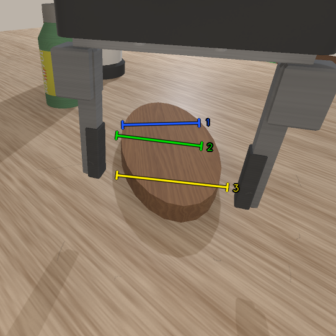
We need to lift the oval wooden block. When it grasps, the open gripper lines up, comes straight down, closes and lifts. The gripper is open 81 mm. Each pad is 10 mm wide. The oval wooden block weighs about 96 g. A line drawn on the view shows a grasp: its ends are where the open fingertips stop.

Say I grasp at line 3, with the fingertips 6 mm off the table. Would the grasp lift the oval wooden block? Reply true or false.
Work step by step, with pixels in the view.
Open fingertips: (116, 175) and (227, 187)
Way in: clear.
The fingers overlap it by 8 mm from their tips.
Width at the pads: 68 mm
Once gripped, the pads press on it about 15° from head-on.
Weight: about 96 g
Center of mass: (166, 146), 54 mm horizontally from the middle of where it's gripped
The pads can hold that.
Answer: true
